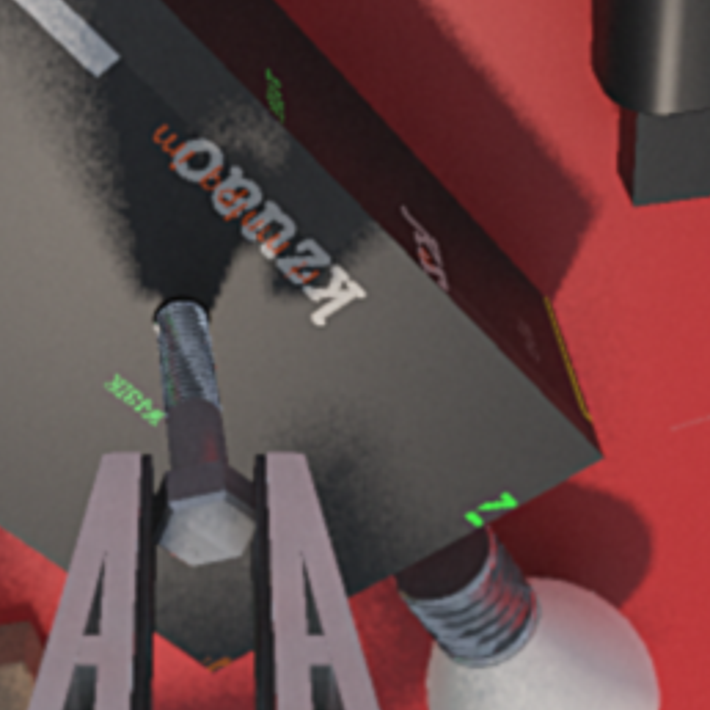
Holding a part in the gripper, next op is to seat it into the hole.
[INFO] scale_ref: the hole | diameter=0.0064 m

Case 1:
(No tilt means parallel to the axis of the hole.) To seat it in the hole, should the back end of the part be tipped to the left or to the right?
left
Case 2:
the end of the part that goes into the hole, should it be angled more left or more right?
right
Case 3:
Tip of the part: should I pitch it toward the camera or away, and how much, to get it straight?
Away, 1.7°
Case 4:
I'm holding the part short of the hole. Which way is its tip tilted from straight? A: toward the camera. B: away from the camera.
A
